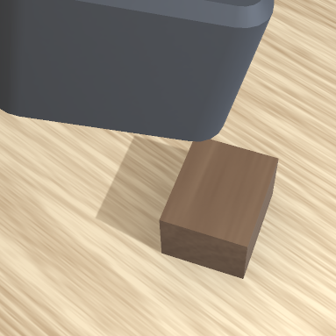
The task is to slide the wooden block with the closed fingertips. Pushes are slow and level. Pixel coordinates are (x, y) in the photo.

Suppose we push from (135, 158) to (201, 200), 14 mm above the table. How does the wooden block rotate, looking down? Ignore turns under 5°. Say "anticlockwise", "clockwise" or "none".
none
